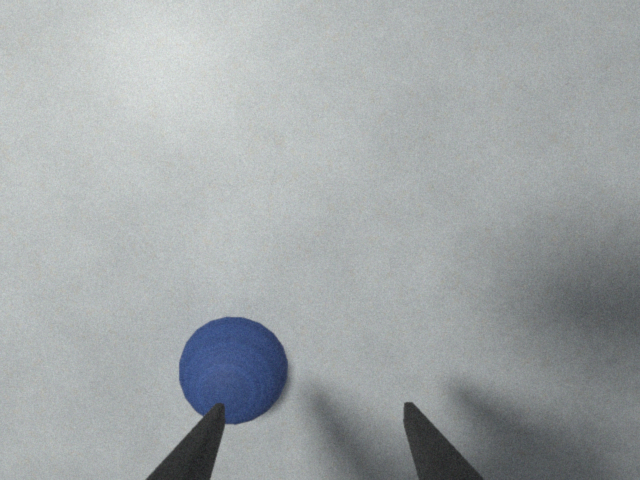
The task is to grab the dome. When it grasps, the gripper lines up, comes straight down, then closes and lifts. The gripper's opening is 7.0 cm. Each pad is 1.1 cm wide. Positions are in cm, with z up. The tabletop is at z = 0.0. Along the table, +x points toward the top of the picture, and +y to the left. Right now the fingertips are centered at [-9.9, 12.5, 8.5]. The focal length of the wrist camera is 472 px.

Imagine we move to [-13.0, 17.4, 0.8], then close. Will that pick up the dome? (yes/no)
yes

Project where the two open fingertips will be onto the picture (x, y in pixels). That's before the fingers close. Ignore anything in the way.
[165, 386] and [289, 385]

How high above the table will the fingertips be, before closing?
0.8 cm

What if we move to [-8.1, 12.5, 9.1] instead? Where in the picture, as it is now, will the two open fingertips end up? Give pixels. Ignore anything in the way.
[219, 378] and [408, 377]

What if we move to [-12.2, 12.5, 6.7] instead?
[234, 436] and [394, 435]

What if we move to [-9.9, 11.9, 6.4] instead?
[247, 386] and [408, 386]

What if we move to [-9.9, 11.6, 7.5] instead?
[251, 400] and [421, 399]
